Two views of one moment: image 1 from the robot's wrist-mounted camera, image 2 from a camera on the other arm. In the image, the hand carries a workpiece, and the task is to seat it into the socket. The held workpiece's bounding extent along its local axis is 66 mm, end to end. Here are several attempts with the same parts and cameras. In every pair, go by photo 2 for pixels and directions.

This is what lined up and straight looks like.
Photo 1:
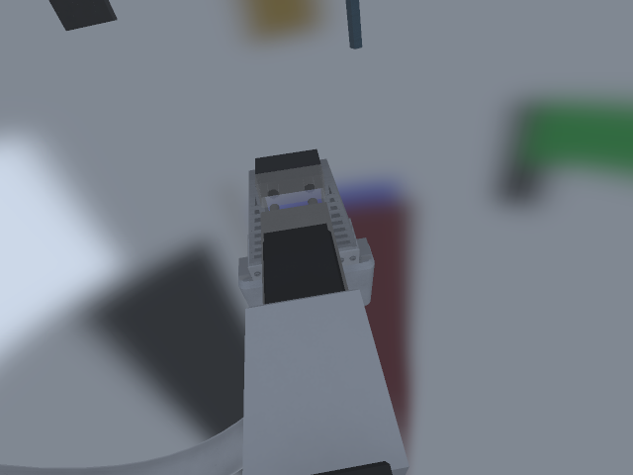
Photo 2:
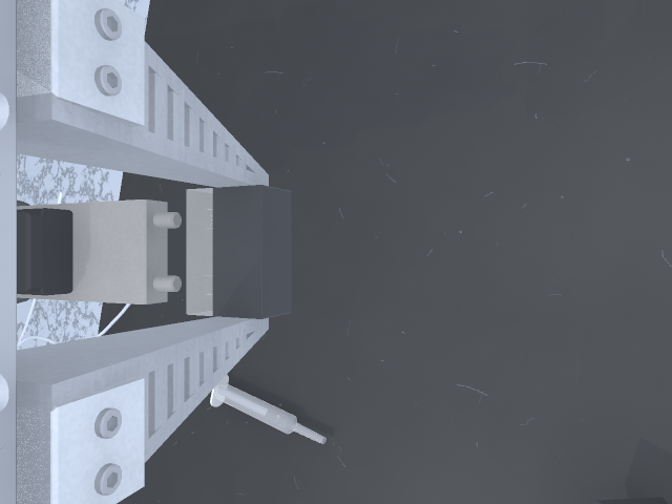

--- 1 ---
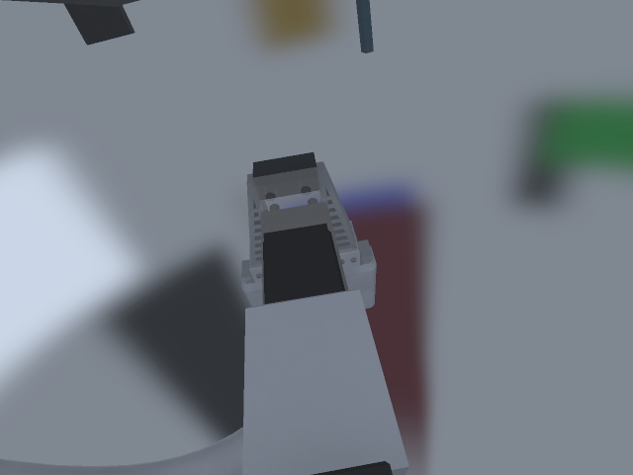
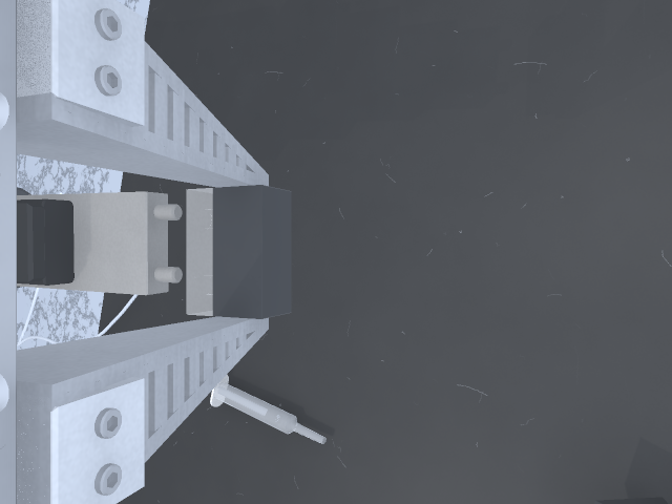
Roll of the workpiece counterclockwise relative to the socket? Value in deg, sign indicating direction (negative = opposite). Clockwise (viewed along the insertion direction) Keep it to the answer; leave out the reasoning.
-2.0
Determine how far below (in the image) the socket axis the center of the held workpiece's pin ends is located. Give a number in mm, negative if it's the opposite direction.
-2.4
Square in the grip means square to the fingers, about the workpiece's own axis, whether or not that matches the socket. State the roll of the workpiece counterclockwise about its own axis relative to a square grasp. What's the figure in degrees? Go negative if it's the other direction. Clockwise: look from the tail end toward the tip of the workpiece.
0.0
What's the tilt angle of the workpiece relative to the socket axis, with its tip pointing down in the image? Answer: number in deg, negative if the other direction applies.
1.3
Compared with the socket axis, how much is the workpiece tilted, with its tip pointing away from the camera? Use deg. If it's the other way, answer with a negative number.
1.2
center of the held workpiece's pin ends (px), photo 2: [178, 243]
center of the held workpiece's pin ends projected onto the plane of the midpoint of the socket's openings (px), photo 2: [209, 243]
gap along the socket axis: 11.4 mm

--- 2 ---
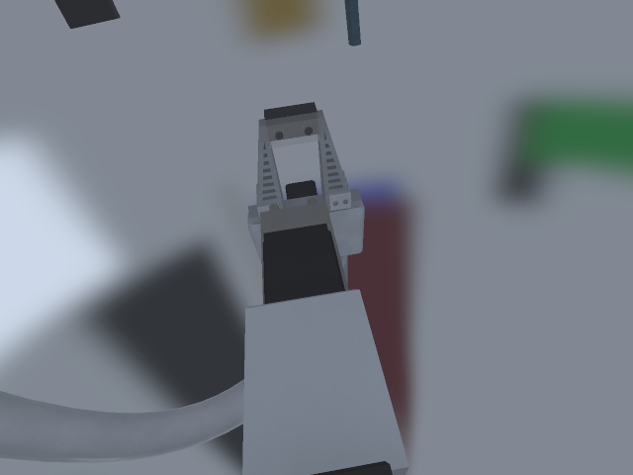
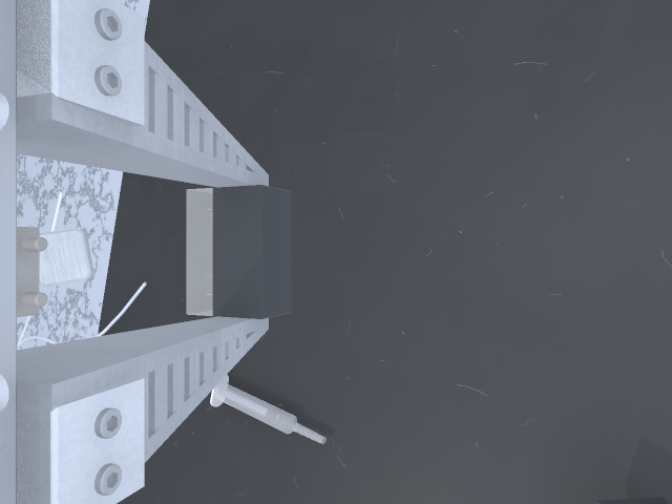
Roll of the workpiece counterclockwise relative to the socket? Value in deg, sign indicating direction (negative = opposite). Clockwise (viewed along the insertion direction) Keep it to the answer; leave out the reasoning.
-0.3
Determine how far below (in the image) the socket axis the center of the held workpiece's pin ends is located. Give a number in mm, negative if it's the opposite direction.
6.7
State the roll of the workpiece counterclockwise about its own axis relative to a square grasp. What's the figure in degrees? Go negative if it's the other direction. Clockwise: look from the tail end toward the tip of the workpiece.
0.0
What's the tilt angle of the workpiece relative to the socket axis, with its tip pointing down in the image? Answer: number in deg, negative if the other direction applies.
0.1
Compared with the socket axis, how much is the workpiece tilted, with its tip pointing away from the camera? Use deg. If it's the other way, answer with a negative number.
0.1
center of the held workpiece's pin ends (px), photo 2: [42, 271]
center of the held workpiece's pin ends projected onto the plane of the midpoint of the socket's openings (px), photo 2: [203, 275]
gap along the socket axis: 67.2 mm
